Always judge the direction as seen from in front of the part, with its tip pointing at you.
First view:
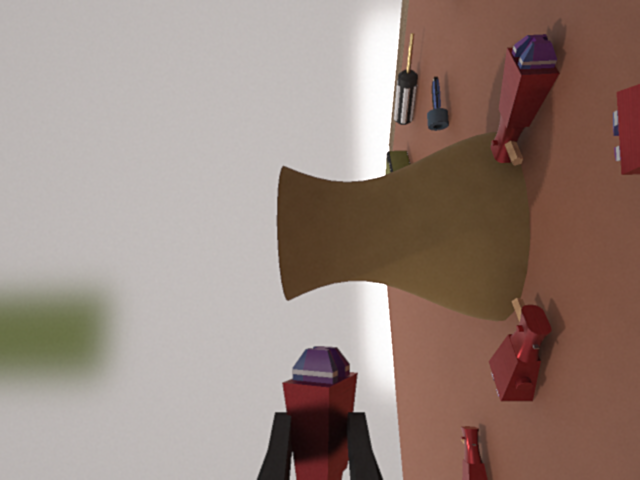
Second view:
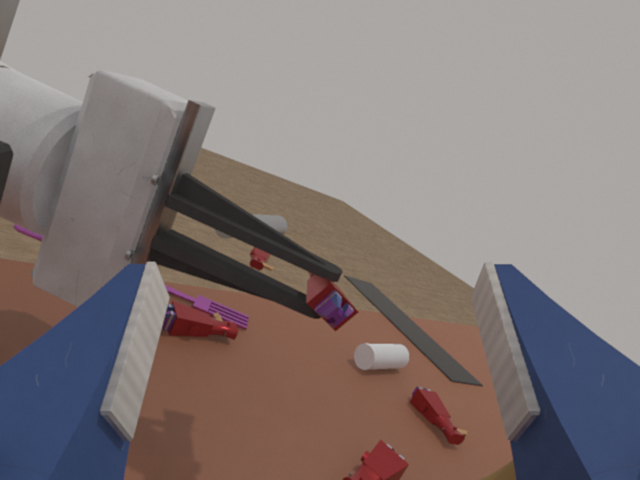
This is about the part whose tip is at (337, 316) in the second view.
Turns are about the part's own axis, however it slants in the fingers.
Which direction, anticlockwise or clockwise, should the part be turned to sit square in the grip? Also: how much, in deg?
26 degrees anticlockwise
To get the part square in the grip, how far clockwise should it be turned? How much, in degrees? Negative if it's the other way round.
-26
